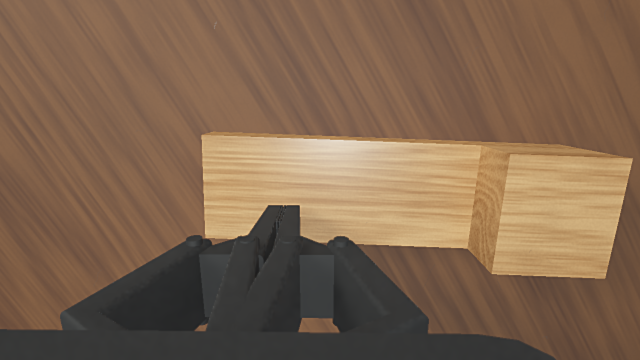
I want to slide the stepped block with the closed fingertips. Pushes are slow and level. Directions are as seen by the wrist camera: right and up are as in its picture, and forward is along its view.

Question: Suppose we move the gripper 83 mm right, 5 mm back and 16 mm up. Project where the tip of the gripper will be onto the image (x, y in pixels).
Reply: (498, 190)

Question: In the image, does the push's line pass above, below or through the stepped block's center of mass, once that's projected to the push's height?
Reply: Through it

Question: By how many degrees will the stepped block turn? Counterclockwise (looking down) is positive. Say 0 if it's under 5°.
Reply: 0
